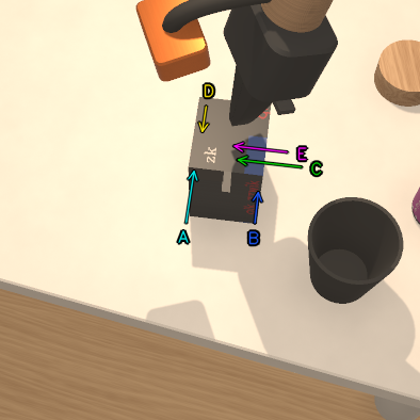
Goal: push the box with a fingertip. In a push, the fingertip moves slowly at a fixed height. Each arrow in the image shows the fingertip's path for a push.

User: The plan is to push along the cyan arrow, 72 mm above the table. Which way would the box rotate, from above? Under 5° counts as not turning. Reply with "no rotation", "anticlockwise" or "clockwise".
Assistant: clockwise
